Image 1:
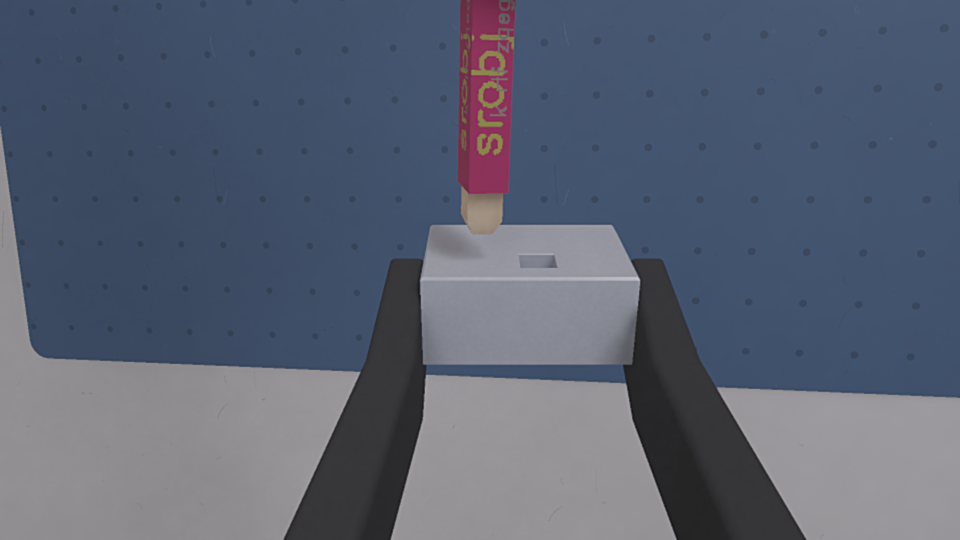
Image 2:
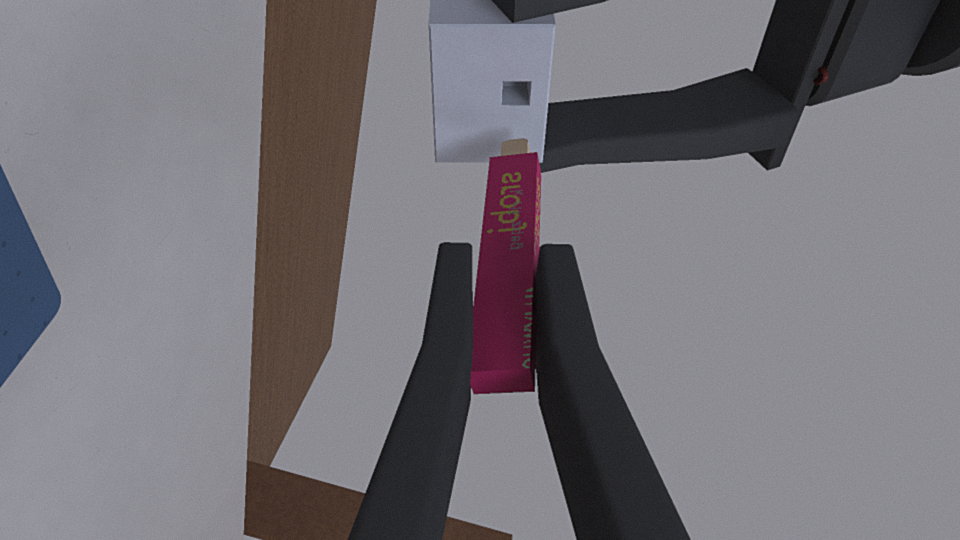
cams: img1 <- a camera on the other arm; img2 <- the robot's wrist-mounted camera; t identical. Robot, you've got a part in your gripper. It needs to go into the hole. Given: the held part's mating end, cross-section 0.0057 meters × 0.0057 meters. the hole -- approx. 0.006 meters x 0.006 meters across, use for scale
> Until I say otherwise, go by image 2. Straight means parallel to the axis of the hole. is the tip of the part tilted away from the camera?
yes
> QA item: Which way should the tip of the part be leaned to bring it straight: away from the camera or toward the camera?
The tip should be leaned 2° toward the camera.
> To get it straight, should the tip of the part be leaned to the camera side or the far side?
Lean it 2° to the camera side.
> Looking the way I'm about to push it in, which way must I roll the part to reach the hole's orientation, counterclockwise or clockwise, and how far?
Clockwise, 12°.
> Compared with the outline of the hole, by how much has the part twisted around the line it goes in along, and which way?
Anticlockwise, 12°.
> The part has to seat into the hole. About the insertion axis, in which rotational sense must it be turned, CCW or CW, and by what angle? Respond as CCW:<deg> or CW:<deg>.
CW:12
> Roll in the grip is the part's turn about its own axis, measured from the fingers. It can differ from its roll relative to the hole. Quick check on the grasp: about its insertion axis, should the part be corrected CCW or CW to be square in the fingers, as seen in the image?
CW
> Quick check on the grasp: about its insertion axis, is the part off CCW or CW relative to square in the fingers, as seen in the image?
CCW
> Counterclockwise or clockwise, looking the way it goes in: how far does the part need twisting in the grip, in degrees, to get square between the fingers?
clockwise, 13 degrees
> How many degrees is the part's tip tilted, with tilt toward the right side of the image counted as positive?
5°
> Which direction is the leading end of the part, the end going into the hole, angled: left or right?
right
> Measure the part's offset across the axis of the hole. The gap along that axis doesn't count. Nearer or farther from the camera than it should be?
farther
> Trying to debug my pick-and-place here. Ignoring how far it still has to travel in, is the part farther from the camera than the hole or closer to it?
Farther
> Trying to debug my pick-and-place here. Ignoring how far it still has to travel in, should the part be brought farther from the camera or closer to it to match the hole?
Closer
